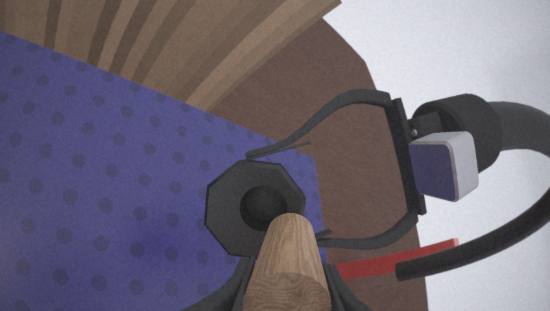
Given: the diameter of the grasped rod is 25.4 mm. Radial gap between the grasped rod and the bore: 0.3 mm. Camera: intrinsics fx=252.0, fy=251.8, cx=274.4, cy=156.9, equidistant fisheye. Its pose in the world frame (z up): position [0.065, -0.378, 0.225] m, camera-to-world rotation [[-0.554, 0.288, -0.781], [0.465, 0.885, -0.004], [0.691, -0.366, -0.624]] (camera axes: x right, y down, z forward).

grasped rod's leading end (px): (290, 235)
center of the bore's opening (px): (263, 208)
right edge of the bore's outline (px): (287, 210)
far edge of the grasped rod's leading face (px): (288, 256)
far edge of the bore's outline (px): (261, 231)
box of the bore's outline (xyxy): [239, 185, 287, 231]
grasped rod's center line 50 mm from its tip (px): (288, 279)
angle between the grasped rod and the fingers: 2°
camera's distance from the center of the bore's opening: 13.8 cm
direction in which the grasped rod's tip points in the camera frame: [0.07, -0.01, 1.00]
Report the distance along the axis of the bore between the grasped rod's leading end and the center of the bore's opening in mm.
Can't tell exactly from nearly end-on: probably 0 to 15 mm. A look from the side would settle it.
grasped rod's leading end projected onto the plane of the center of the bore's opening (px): (290, 233)
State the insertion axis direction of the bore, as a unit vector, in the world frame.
[-0.80, 0.00, -0.60]
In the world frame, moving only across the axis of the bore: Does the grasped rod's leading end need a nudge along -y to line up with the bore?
yes
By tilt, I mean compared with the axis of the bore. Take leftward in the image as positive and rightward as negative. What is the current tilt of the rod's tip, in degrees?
-3°
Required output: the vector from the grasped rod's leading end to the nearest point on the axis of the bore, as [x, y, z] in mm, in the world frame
[3.9, -19.4, -5.2]
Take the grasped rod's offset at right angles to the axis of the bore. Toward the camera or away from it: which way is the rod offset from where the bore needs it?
Away
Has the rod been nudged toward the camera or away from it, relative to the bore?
Away from it
